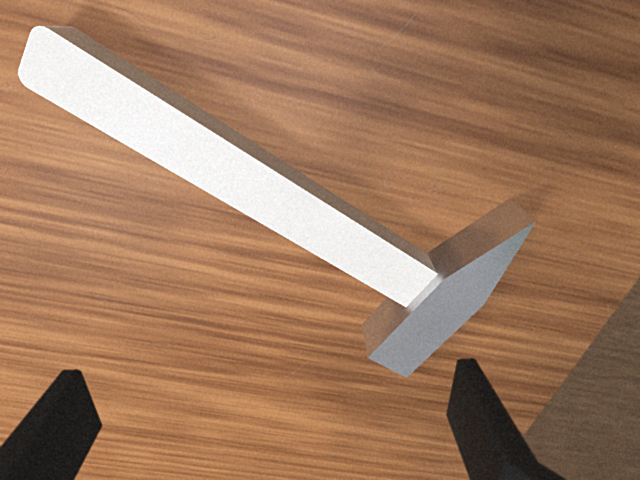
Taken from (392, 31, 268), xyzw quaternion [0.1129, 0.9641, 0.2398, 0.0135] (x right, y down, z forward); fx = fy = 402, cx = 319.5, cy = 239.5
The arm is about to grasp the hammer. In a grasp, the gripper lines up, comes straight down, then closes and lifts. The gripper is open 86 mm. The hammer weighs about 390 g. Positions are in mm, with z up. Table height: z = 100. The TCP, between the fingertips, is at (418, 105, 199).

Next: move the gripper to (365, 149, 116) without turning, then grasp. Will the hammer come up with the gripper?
Yes.
